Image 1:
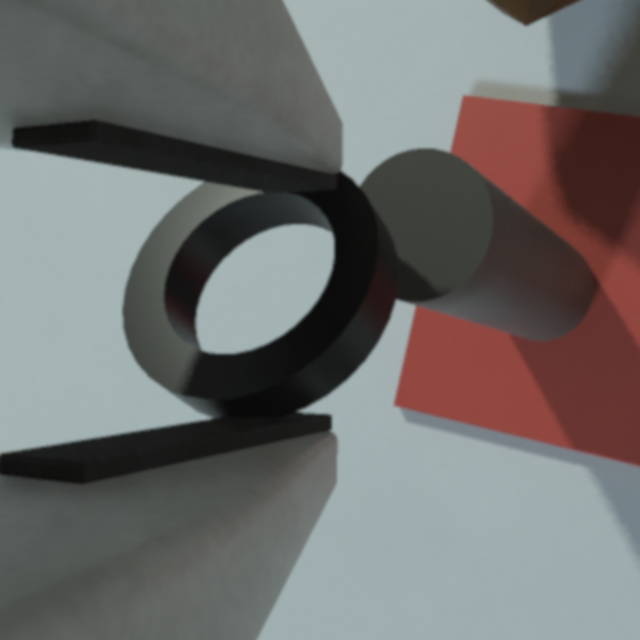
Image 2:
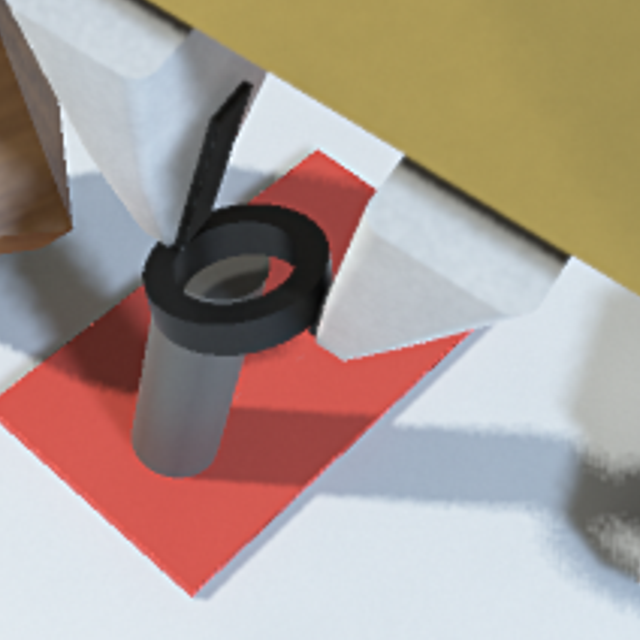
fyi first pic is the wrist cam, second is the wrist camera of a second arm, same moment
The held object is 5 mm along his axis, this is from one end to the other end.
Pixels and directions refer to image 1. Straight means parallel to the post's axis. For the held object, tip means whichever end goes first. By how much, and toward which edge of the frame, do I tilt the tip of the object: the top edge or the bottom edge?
20° toward the top edge
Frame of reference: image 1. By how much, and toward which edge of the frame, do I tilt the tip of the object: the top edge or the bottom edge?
20° toward the top edge
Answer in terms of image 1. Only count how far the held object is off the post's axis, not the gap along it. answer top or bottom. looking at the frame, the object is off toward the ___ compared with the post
bottom
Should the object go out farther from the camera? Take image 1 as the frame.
No
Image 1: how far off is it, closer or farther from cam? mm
farther, 5.8 mm
